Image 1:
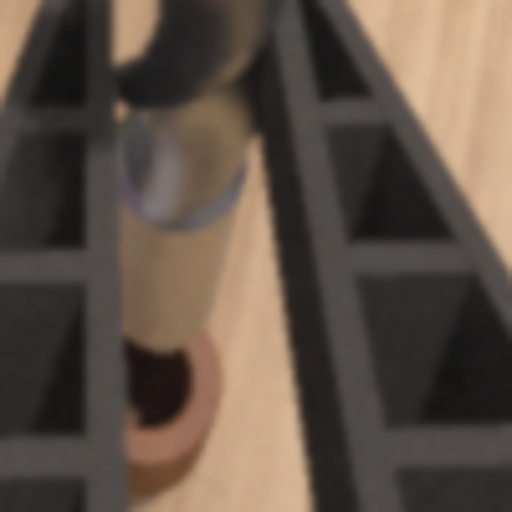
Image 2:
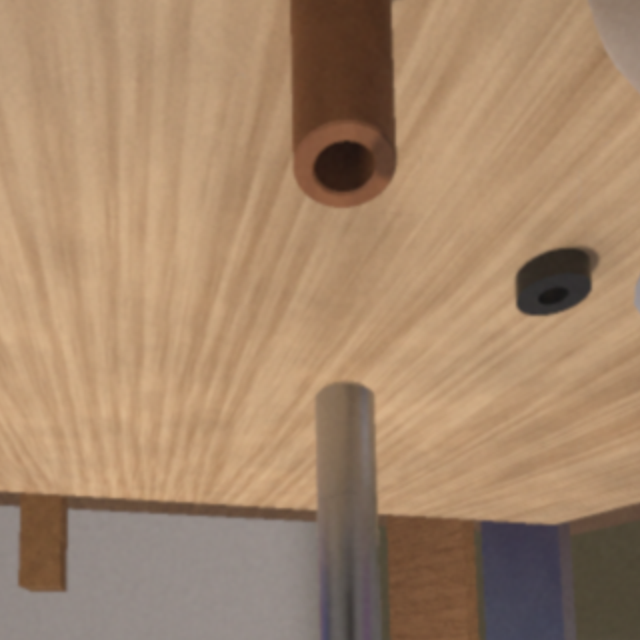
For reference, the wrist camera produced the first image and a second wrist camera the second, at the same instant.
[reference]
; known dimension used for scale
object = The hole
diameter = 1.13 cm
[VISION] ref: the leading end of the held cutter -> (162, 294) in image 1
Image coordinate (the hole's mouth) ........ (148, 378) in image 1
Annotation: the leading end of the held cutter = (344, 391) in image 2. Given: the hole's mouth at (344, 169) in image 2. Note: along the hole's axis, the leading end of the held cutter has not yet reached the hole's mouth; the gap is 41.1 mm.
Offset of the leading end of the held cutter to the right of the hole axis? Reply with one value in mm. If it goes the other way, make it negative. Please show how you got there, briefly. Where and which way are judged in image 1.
Leading end at (162, 294), hole at (148, 378)
Gap along the axis ≈ 41.1 mm
Pushed straight in, it lands at (154, 360)
Its miss has a component of 6.9 px to the right
Scale that way ≈ 7.82 px/mm
Offset = 6.9 / 7.82 = 0.9 mm
Final answer: 0.9
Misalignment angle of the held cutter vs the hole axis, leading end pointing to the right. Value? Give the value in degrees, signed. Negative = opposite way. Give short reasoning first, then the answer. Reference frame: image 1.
Leading end at (162, 294)
50 mm back along its center line: (178, 156)
If it were straight, that would be at (178, 161)
The difference has a component of 0.1 px to the left
At about 12.91 px/mm, that's 0.1 / 12.91 = 0.0 mm
Its rear end leans asin(0.0 / 50) = 0° that way
Final answer: 0
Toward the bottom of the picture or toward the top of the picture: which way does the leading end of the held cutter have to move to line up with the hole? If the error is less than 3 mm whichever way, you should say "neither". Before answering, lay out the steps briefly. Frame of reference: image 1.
Leading end at (162, 294), hole at (148, 378)
Gap along the axis ≈ 41.1 mm
Pushed straight in, it lands at (154, 360)
Its miss has a component of 18.0 px toward the top of the picture
Scale that way ≈ 8.96 px/mm
Offset = 18.0 / 8.96 = 2.0 mm
Final answer: neither
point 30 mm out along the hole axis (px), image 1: (152, 335)
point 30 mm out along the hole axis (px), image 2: (348, 326)
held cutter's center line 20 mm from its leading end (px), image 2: (347, 500)
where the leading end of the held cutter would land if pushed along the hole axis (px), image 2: (339, 178)
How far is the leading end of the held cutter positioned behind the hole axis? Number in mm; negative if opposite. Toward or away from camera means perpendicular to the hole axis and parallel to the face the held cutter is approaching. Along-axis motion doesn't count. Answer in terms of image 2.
1.9
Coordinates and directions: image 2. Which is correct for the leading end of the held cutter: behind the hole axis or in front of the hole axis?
behind
